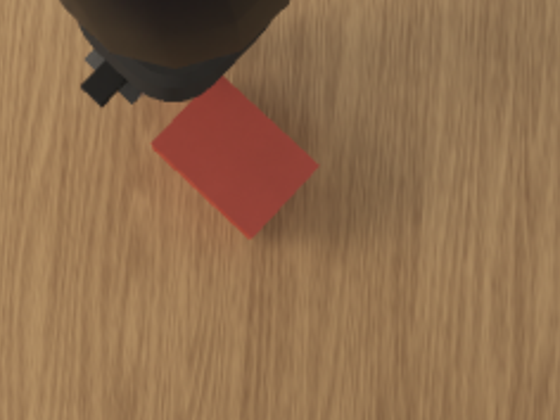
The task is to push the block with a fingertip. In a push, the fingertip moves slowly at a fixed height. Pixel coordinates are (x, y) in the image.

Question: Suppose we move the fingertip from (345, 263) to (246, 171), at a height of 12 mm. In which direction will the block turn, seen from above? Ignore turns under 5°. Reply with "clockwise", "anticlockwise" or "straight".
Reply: straight
